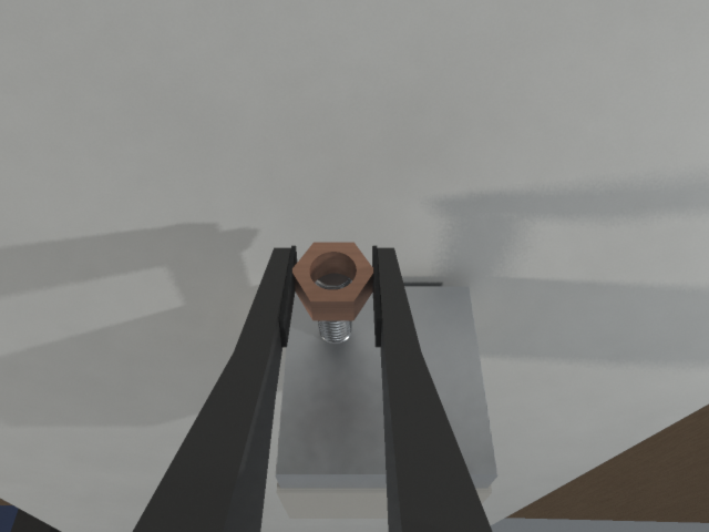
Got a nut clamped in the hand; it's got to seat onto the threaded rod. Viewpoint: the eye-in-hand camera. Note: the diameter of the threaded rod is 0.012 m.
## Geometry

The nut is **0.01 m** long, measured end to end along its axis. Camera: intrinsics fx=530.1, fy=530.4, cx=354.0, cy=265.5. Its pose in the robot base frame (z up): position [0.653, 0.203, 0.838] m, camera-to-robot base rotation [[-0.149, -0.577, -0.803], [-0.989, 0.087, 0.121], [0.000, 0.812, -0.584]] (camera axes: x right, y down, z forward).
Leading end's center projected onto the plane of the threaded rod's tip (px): [334, 294]
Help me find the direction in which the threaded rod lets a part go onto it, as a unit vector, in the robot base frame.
[-0.99, 0.15, 0.00]
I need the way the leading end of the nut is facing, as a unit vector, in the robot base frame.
[-0.99, 0.15, 0.00]
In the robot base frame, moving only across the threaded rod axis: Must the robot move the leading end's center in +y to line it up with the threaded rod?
Yes
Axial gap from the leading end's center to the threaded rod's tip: 1.5 mm
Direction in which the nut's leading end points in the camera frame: [0.00, 0.59, 0.81]
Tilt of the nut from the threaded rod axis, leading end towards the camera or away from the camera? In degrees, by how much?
0 degrees
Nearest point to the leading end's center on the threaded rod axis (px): [331, 266]
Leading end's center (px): [334, 291]
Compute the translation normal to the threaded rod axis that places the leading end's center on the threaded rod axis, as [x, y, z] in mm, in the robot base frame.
[0.1, 0.8, -8.6]
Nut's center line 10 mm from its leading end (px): [333, 270]
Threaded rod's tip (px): [332, 269]
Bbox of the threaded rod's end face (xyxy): [312, 254, 351, 285]
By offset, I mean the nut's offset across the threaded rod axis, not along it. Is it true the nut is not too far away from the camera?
Yes
